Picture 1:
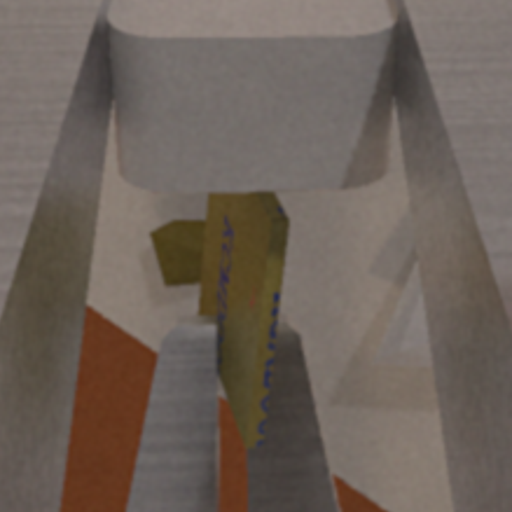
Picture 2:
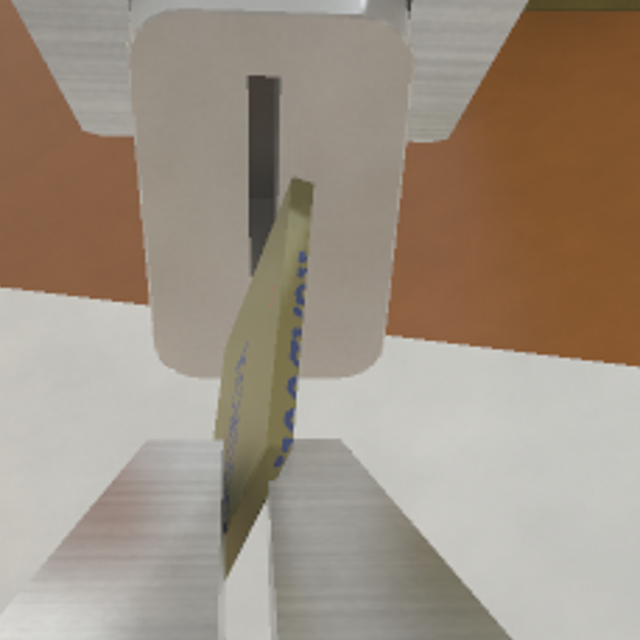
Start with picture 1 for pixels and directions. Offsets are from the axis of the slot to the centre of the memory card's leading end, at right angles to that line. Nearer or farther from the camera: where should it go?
nearer
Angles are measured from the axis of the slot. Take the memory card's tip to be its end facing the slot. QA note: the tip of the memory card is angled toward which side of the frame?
Right
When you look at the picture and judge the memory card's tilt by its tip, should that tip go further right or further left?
The tip should go further left.
